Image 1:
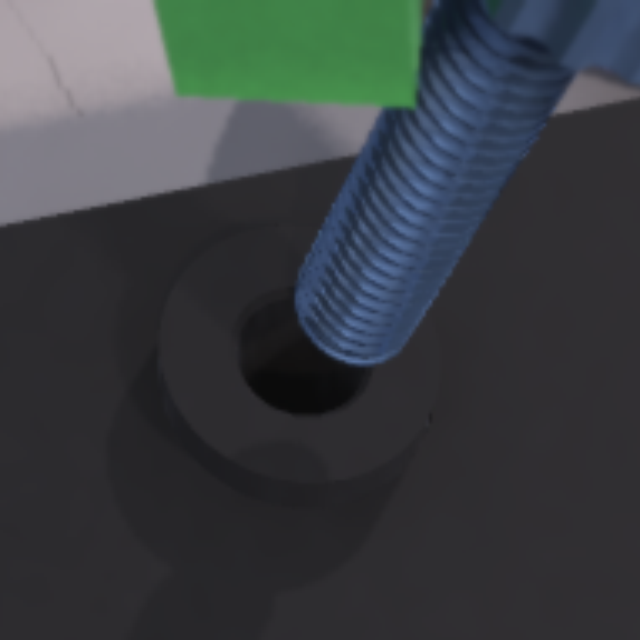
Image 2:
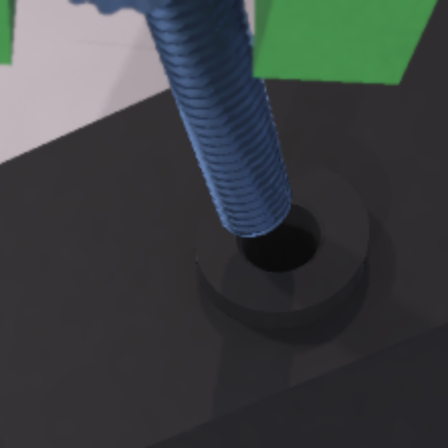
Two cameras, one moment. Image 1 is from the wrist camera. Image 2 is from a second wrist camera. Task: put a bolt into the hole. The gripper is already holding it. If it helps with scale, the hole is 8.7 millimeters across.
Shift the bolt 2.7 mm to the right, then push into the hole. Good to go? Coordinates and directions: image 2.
No. Tilt the bolt's top 11° to the right, pivoting on its tip. Then make that move, and push it straight in.
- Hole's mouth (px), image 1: (302, 352)
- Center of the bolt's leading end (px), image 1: (351, 311)
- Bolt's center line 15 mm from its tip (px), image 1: (428, 174)
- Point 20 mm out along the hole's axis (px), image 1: (329, 157)
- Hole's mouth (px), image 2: (280, 234)
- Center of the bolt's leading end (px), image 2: (255, 206)
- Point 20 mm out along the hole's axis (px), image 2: (286, 108)
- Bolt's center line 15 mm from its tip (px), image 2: (225, 109)
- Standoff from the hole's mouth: 5.6 mm
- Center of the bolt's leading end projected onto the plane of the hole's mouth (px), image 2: (255, 236)
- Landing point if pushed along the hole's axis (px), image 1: (342, 357)
